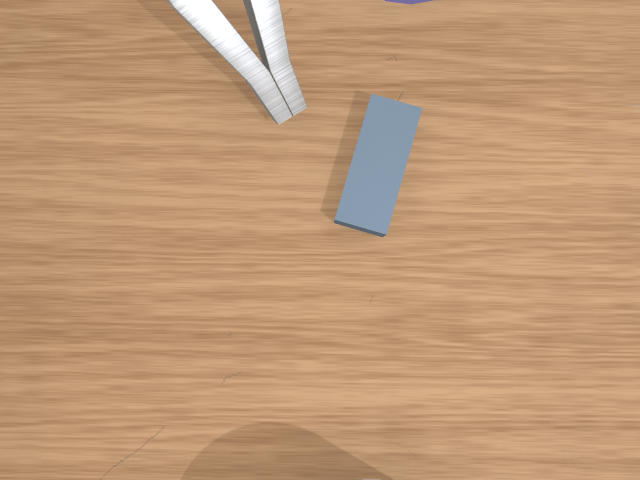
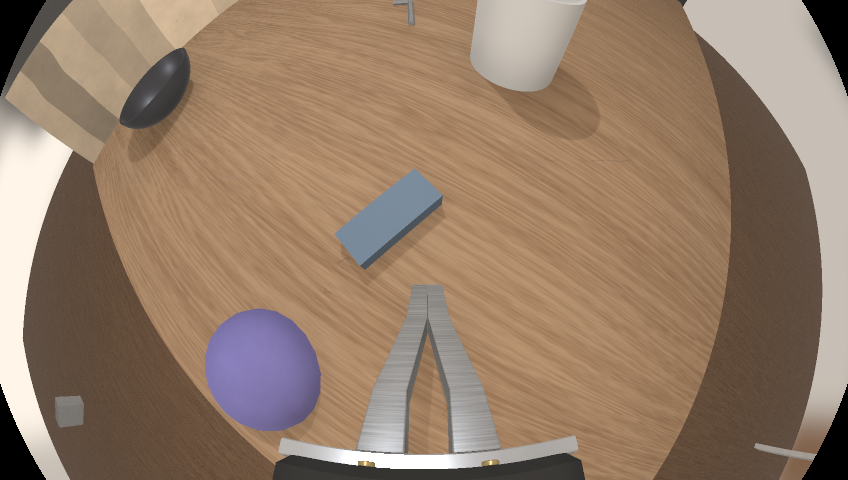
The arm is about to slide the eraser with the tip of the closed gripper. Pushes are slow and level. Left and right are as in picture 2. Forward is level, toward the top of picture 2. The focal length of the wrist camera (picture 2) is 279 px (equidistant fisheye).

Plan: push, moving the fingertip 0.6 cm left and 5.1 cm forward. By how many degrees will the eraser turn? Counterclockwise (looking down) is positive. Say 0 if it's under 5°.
30

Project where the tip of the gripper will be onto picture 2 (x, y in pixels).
(416, 195)

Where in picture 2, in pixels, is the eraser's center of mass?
(389, 218)

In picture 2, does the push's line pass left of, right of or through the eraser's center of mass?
Right of it

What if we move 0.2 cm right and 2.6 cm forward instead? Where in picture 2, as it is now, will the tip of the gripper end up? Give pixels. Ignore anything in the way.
(430, 240)
